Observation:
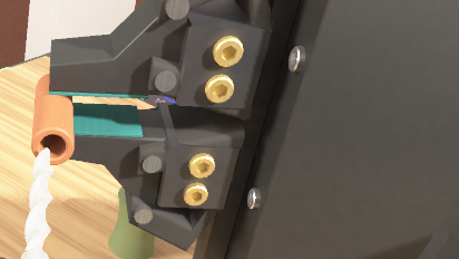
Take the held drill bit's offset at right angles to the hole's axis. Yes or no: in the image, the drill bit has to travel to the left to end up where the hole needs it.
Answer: No
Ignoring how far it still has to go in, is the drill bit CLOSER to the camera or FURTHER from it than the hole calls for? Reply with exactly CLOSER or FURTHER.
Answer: FURTHER
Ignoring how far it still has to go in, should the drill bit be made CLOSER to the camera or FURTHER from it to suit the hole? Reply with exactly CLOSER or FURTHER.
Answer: CLOSER
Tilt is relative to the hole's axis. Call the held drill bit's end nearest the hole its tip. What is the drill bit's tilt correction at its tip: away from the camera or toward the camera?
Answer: The tip needs 6° toward the camera.
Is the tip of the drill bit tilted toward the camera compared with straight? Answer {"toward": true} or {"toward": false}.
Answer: {"toward": false}
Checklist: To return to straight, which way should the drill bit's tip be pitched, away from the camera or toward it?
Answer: The tip should be pitched 6° toward the camera.
